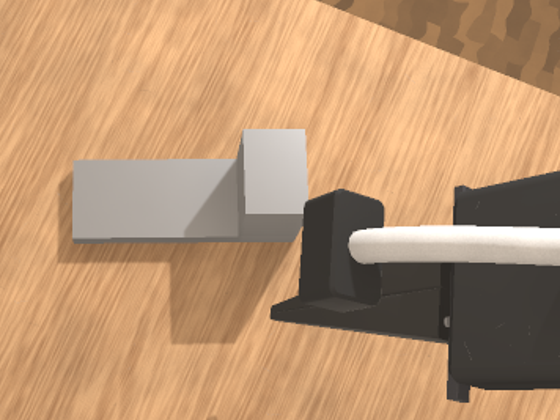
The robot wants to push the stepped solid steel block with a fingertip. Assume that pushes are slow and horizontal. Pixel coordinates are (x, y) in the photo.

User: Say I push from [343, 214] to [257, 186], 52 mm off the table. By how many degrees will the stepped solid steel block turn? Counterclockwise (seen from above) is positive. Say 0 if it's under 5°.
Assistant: 0

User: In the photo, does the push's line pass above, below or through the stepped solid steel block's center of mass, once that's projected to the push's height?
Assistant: Through it

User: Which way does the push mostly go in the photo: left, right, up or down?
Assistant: left
